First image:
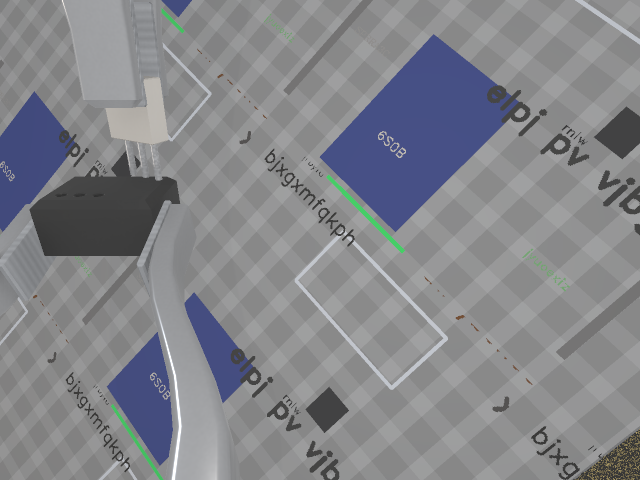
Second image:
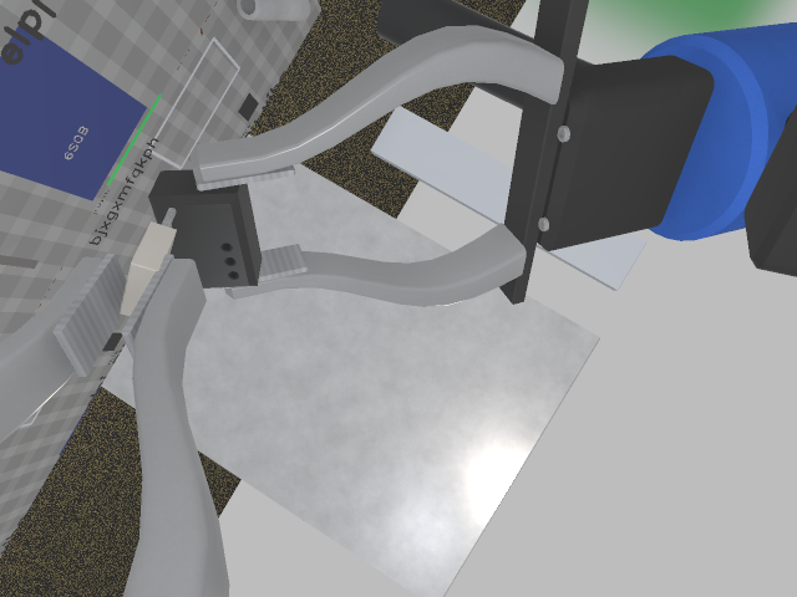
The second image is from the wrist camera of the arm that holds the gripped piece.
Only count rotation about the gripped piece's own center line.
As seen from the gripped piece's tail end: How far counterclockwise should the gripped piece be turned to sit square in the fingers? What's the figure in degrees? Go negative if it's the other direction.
26
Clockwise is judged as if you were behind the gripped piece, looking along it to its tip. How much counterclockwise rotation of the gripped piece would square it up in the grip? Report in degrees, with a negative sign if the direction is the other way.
26
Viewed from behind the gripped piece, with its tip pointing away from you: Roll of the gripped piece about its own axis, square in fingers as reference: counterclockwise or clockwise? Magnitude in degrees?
Clockwise, 26°
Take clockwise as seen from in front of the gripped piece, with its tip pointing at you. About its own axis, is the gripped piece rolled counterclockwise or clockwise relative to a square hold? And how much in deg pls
Counterclockwise, 26°
